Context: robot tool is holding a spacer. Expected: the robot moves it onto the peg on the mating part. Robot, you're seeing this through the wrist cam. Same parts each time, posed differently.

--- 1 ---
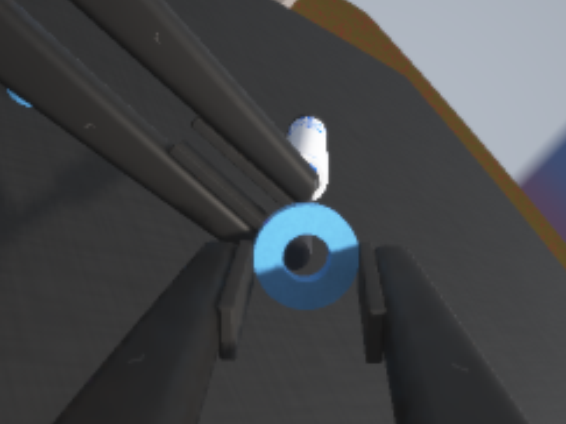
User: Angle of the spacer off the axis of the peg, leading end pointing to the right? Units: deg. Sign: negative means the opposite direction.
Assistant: -5
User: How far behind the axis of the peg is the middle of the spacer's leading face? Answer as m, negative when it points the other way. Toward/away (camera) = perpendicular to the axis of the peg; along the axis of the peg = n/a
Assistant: -0.0043

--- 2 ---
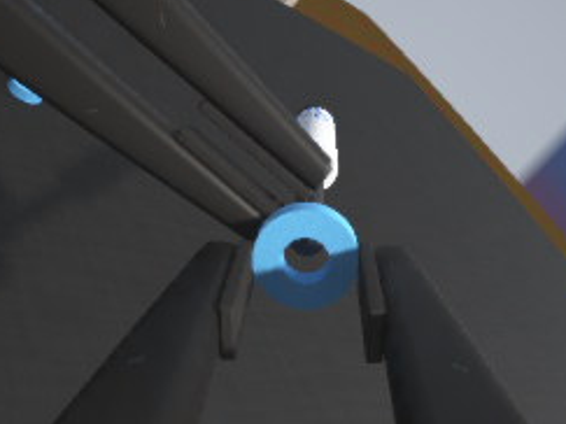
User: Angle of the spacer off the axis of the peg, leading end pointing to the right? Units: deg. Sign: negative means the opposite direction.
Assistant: 0
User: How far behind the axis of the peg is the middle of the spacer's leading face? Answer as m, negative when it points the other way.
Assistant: 0.0000

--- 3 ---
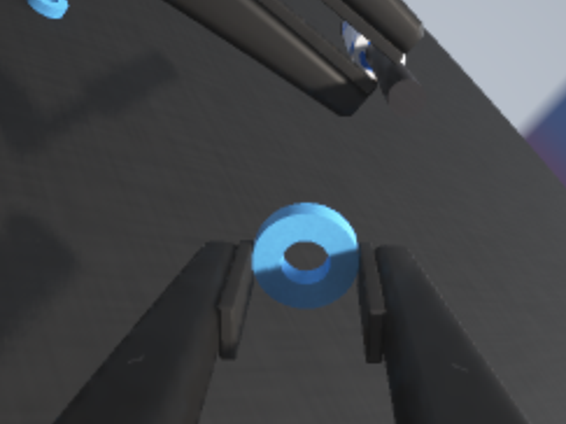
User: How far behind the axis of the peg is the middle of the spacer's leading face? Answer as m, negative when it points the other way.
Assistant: +0.0237
